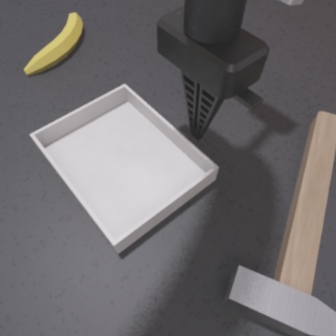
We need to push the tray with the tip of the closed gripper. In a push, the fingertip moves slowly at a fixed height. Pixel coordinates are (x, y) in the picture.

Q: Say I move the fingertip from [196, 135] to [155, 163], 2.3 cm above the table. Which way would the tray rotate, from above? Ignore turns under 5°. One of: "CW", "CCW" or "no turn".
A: CW
